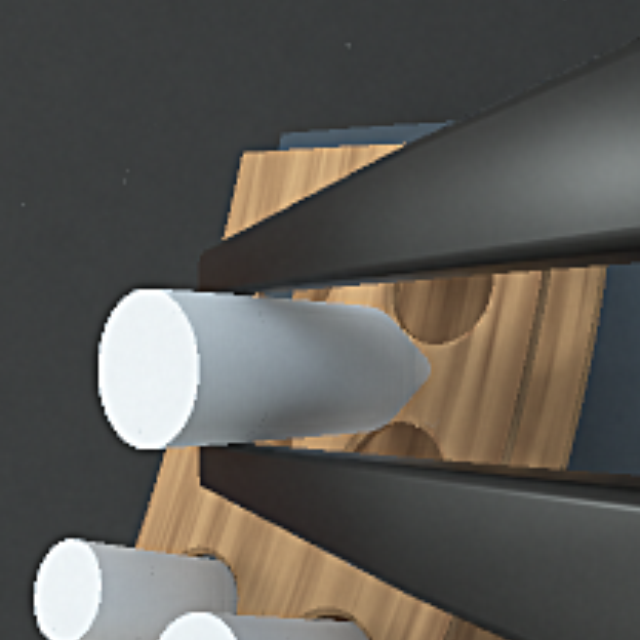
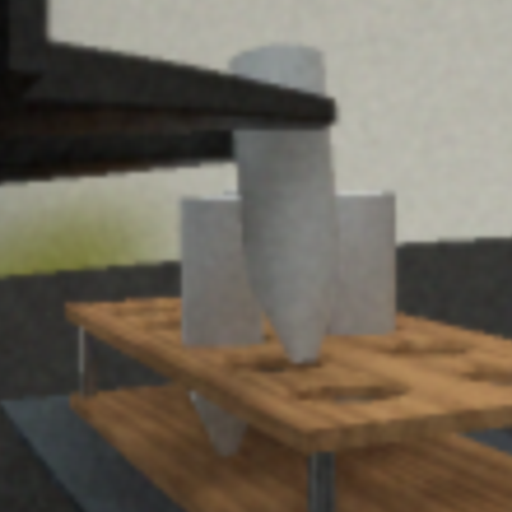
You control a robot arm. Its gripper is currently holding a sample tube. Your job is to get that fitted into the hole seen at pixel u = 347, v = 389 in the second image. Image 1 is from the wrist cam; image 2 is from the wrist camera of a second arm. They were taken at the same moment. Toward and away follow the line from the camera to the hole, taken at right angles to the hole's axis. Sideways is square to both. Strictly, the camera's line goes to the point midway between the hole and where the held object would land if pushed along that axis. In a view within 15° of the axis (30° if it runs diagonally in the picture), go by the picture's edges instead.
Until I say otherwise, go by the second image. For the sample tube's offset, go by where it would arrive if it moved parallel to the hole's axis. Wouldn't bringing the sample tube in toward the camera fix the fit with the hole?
Yes
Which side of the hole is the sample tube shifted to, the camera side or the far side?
The far side, 14.5 mm.
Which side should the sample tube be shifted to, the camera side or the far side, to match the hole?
The camera side, 14.5 mm.
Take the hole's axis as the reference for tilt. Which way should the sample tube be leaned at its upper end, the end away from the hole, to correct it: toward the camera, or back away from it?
Toward the camera
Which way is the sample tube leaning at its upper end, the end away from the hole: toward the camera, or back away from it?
Back away from it
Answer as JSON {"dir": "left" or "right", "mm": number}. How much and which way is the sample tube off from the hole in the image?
{"dir": "left", "mm": 8.4}
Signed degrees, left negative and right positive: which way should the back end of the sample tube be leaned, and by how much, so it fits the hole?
+5°
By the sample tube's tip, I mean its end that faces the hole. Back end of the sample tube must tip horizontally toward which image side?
Right
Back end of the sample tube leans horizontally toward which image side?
Left
